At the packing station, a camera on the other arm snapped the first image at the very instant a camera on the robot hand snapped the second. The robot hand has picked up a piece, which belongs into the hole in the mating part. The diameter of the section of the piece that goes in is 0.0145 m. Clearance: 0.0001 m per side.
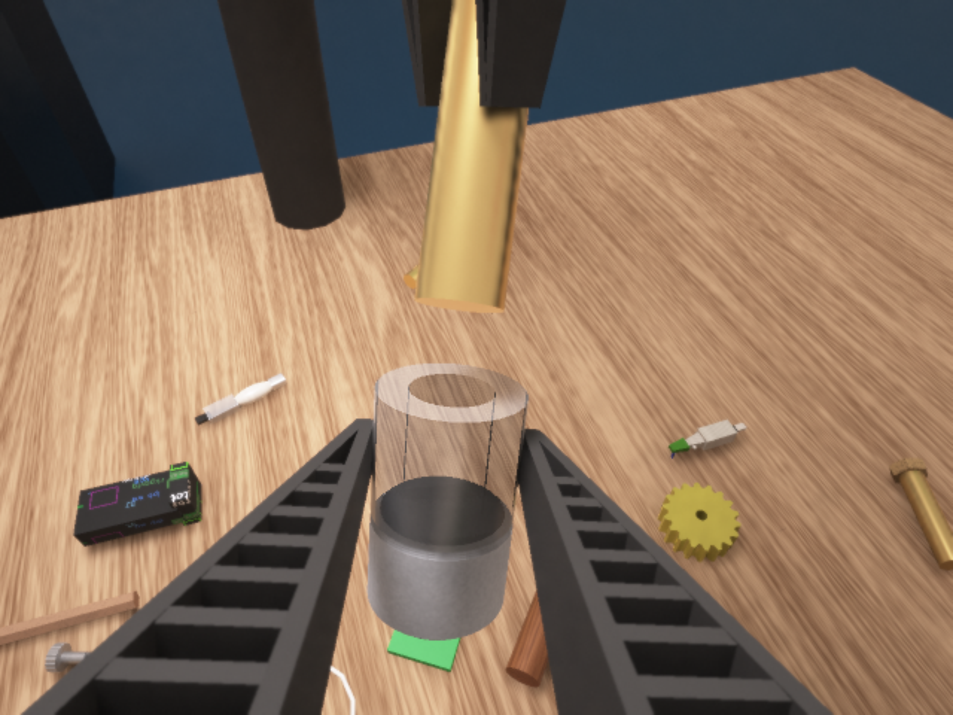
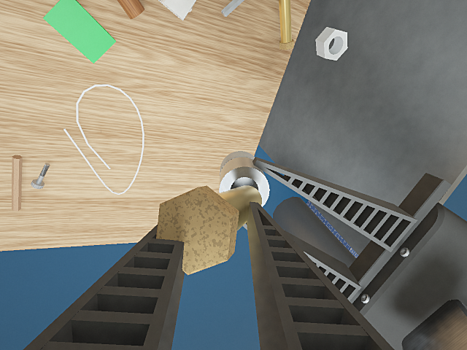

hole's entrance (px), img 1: [452, 389]
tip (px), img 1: [459, 305]
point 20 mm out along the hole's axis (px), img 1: [461, 271]
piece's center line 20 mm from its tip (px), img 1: [474, 182]
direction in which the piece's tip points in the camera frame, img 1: [-0.12, 0.99, -0.03]
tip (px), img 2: [246, 200]
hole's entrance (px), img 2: [244, 191]
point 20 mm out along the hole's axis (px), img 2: [247, 205]
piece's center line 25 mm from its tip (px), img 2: [234, 208]
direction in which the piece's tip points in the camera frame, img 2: [0.23, -0.03, 0.97]
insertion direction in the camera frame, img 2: [-0.03, -0.27, 0.96]
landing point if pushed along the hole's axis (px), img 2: [244, 191]
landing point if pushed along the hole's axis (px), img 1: [452, 389]

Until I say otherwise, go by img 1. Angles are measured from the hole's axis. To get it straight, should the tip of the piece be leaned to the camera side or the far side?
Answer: Lean it 21° to the far side.

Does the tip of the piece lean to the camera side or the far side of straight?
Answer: It leans to the camera side, by 21°.

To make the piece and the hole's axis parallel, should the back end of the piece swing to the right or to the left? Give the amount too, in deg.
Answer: 2° left

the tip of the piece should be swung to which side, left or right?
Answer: right
